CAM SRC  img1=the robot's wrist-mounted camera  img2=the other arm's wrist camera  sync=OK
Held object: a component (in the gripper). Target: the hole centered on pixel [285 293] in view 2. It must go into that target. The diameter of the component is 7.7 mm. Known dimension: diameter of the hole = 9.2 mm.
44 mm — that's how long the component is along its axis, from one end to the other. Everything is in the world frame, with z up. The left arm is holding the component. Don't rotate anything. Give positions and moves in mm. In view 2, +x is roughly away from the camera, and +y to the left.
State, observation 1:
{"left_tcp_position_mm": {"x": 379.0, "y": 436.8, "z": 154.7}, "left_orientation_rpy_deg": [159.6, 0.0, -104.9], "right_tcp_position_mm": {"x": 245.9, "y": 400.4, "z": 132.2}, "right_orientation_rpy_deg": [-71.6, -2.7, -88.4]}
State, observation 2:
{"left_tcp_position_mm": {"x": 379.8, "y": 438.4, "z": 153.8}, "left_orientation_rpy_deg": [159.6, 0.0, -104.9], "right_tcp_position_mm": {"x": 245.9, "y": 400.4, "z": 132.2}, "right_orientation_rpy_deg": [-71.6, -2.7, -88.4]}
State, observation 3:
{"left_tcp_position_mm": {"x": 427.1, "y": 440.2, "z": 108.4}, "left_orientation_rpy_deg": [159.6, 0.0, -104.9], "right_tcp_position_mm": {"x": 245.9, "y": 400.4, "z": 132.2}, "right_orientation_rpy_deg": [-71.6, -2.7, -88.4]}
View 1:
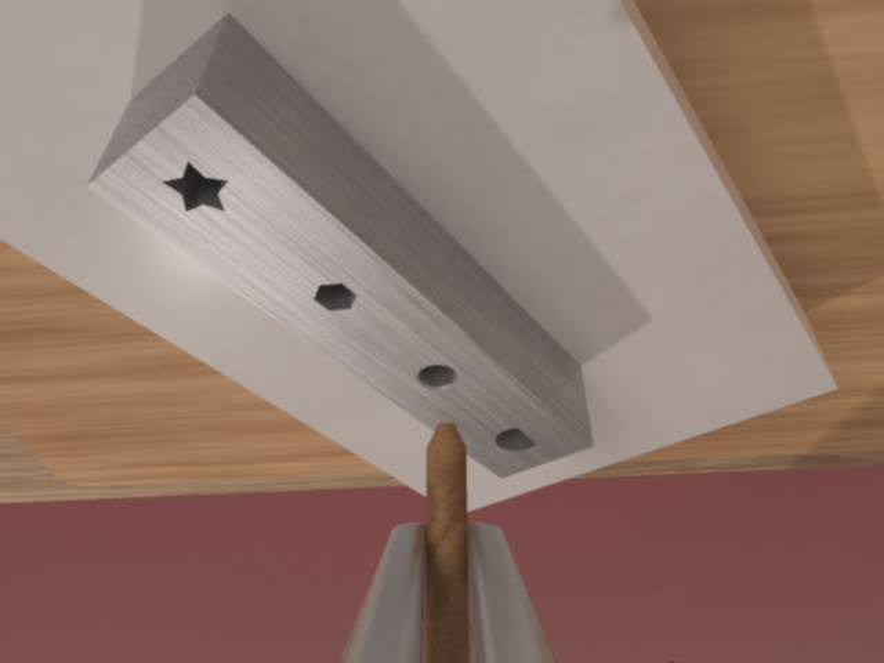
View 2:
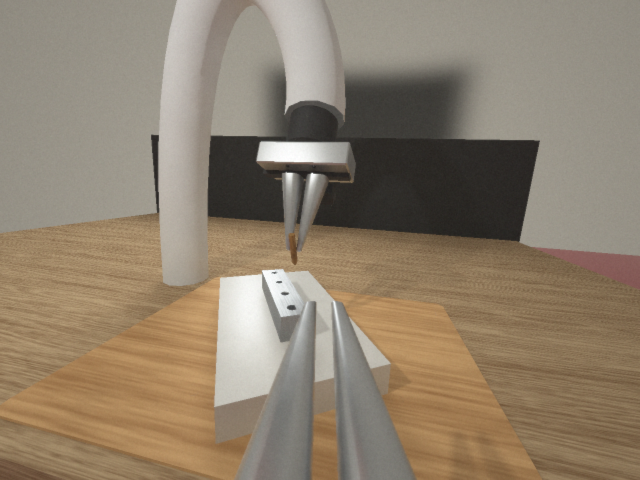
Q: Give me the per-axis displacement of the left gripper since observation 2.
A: {"x": 47.3, "y": 1.8, "z": -45.4}
